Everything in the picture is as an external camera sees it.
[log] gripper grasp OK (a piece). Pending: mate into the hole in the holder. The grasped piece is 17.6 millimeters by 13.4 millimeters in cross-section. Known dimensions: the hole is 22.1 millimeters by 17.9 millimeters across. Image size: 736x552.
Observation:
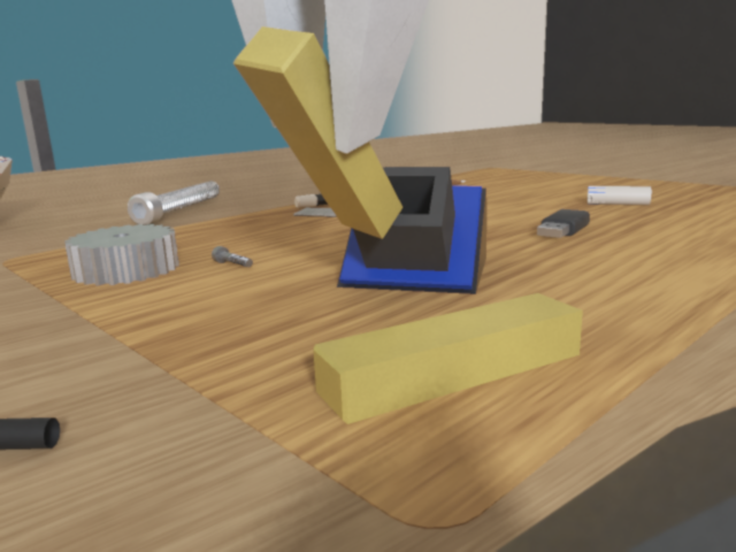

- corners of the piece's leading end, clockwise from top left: (363, 198), (400, 210), (382, 237), (345, 224)
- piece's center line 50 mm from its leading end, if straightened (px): (339, 102)
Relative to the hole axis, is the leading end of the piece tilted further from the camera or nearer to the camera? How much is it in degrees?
further, 1 degree
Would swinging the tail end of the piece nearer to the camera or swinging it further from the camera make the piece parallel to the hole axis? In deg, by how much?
further, 1 degree
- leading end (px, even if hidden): (372, 217)
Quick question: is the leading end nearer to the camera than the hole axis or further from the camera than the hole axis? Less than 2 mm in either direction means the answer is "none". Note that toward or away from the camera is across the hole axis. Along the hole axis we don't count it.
nearer
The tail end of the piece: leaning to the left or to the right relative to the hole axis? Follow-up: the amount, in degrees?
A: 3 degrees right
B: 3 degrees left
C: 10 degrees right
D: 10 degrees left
D
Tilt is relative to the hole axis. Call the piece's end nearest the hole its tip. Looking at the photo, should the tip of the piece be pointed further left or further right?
It should be pointed further left.
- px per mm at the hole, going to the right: 2.8
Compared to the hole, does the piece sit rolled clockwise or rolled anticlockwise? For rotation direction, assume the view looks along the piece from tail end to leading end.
clockwise
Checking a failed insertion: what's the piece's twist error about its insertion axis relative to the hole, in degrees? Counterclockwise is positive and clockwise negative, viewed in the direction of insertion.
-24°
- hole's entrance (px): (401, 194)
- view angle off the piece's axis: 41 degrees
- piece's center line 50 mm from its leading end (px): (311, 114)
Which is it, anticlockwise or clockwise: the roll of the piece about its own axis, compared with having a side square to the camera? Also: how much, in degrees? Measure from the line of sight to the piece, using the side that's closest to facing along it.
anticlockwise, 33 degrees
